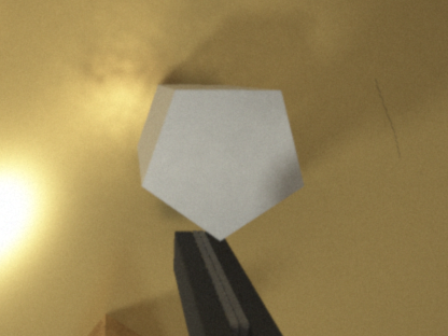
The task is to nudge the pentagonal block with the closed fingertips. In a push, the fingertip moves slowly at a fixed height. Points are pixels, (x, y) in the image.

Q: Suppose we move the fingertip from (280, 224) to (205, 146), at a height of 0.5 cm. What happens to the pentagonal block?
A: It slides along with almost no turn.
